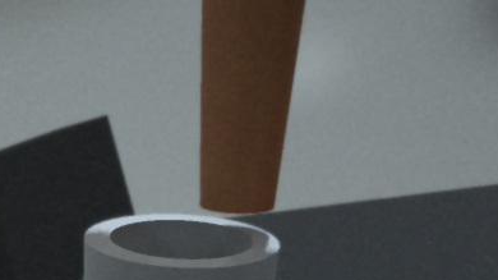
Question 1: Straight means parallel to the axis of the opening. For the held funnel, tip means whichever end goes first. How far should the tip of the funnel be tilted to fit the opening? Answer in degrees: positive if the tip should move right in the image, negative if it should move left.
-2°

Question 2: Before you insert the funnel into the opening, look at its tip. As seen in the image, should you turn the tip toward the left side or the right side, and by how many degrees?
The left side, 2 degrees

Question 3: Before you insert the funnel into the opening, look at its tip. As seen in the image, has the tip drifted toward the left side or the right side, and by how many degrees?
The right side, 2 degrees

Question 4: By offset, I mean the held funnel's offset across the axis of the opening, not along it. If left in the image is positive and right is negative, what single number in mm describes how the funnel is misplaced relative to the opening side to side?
-8 mm

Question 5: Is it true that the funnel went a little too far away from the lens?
Yes

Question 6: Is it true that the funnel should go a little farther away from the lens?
No

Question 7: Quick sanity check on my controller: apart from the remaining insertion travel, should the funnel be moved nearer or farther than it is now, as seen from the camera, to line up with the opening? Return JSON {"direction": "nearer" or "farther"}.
{"direction": "nearer"}
